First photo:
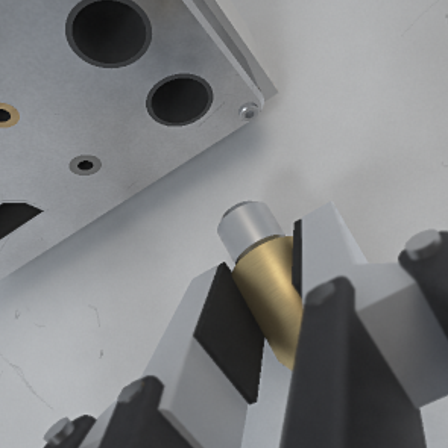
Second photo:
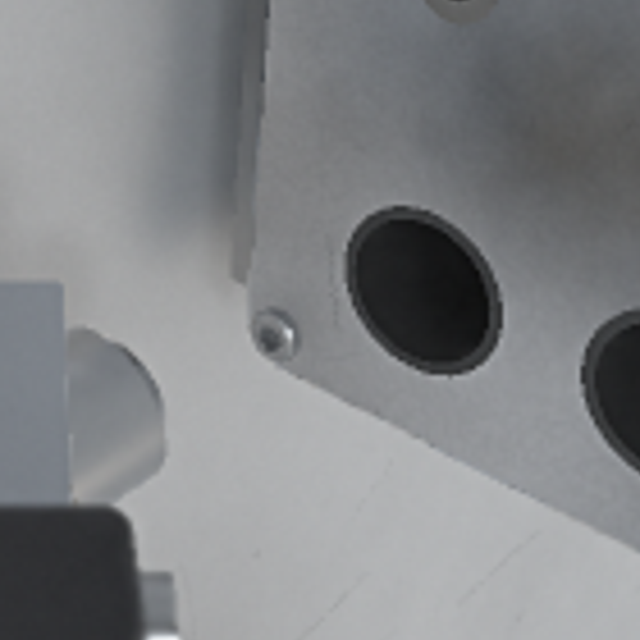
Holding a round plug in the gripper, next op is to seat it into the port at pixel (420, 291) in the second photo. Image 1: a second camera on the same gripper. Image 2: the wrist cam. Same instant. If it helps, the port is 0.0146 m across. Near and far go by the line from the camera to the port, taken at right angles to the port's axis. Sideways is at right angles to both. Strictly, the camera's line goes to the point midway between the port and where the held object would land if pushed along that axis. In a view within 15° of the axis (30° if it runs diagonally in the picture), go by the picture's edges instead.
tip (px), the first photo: (239, 213)
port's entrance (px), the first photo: (180, 101)
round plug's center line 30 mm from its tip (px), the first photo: (298, 315)
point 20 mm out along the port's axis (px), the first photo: (203, 162)
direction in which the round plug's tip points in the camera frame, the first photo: [-0.49, -0.82, 0.30]
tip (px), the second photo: (126, 391)
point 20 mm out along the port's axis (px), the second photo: (296, 378)
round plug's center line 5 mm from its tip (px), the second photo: (82, 419)
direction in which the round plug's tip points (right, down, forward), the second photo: [0.75, -0.33, 0.57]
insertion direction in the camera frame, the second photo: [0.69, -0.25, 0.67]
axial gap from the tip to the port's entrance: 31.1 mm
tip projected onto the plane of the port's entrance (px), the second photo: (335, 259)
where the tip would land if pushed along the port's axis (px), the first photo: (202, 120)

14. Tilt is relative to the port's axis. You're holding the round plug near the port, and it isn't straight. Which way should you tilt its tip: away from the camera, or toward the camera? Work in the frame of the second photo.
away

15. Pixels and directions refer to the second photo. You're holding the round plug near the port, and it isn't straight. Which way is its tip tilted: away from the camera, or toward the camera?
toward

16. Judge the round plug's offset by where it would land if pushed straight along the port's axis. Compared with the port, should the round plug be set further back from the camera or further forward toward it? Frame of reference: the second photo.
Further forward

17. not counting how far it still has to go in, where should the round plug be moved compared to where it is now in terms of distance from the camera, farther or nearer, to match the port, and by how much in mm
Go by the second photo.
nearer, 6.7 mm
